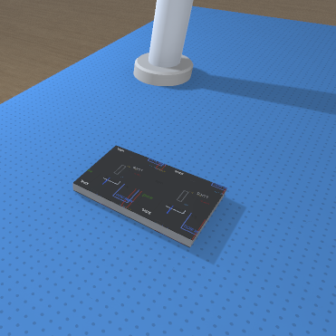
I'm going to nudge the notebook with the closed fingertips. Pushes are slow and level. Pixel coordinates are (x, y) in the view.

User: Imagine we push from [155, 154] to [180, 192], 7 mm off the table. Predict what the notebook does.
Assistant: It slides, and turns clockwise by about 20° (seen from above).
